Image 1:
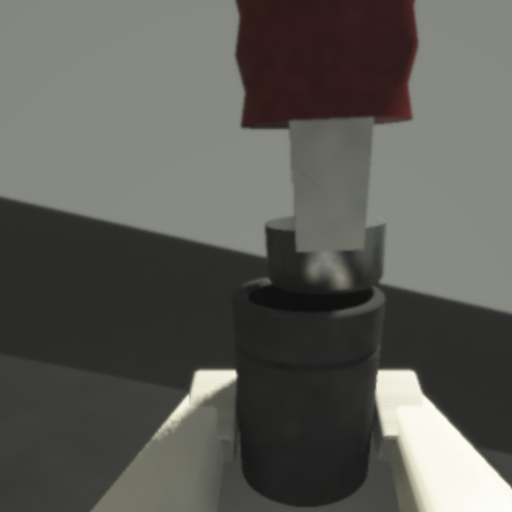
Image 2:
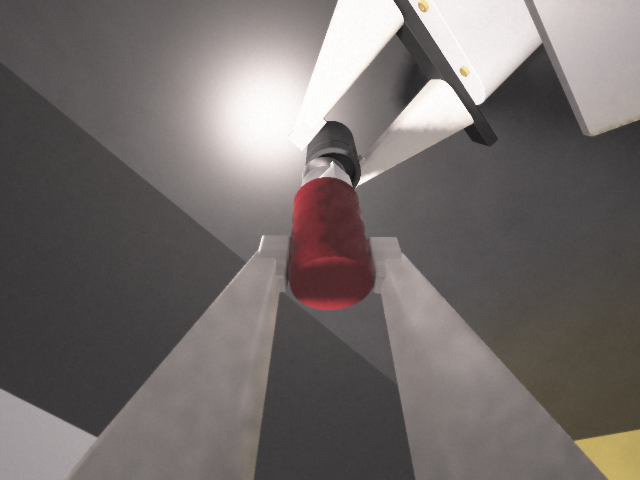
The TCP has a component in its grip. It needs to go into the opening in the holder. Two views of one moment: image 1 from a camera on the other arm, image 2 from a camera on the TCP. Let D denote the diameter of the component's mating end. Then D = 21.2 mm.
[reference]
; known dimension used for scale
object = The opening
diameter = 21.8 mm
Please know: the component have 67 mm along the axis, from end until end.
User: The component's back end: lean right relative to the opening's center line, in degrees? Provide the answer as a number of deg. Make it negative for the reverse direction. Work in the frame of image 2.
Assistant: 2
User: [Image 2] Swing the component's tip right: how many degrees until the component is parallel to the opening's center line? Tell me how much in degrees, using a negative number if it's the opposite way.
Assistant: 2
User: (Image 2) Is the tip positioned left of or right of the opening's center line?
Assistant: Left
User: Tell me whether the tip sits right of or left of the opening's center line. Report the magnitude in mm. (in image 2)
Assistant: Left, 4.3 mm
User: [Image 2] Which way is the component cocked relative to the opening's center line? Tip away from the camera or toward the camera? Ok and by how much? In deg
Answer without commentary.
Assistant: Toward, 1°
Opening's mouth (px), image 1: (308, 291)
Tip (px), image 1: (325, 278)
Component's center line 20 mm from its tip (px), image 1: (325, 159)
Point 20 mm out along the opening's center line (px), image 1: (310, 170)
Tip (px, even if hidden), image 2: (324, 176)
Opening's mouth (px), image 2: (332, 175)
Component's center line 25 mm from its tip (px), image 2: (326, 206)
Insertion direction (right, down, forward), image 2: [0.01, -0.65, 0.76]
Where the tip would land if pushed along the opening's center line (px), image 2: (324, 174)
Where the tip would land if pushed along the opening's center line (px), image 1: (324, 287)
